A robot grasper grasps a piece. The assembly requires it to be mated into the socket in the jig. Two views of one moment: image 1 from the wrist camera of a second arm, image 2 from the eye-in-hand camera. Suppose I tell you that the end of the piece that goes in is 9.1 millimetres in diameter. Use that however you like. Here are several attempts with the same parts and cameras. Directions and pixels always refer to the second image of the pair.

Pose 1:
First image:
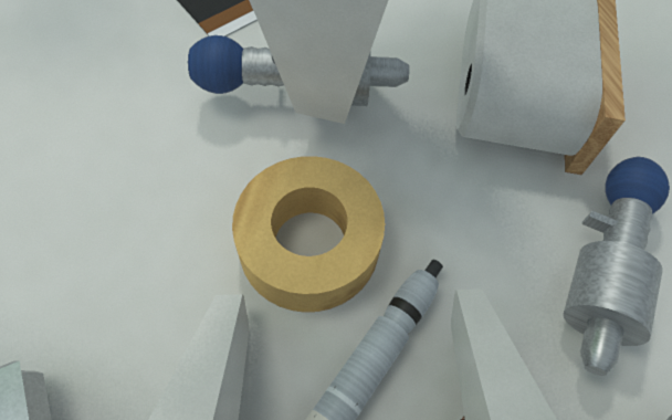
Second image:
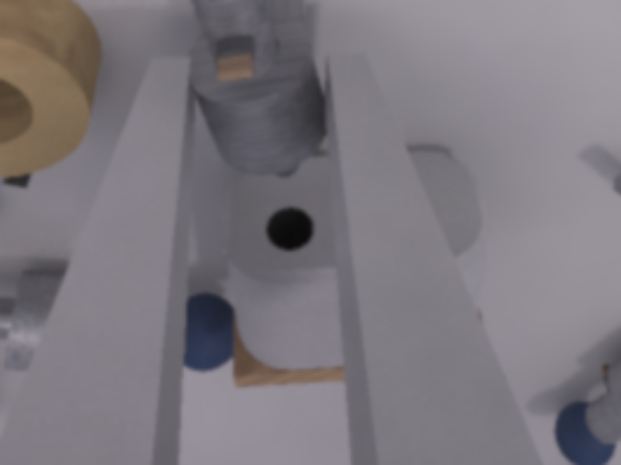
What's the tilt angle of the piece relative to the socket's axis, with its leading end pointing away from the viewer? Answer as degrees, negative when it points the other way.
-1
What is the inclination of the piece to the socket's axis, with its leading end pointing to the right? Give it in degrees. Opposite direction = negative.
9
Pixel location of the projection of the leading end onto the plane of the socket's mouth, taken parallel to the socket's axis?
(290, 220)

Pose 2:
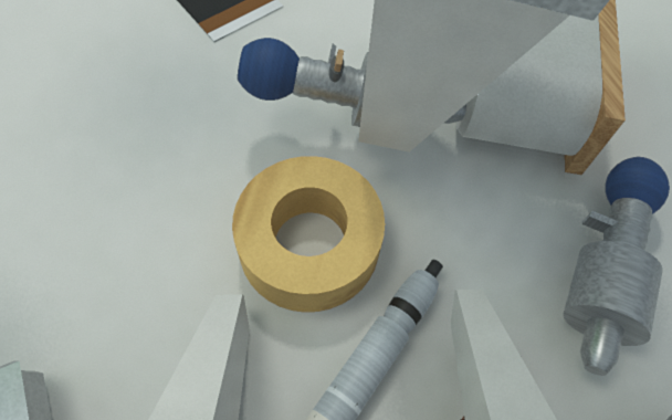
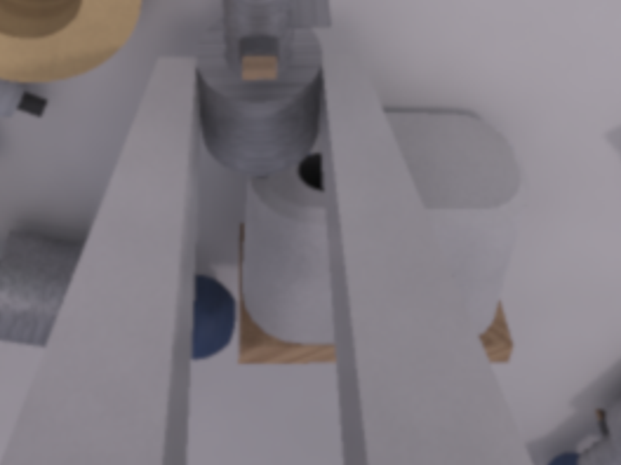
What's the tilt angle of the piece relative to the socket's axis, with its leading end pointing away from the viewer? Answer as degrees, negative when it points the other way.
8
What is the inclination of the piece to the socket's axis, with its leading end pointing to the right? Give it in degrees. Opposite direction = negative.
2
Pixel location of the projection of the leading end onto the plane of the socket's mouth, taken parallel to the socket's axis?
(260, 168)
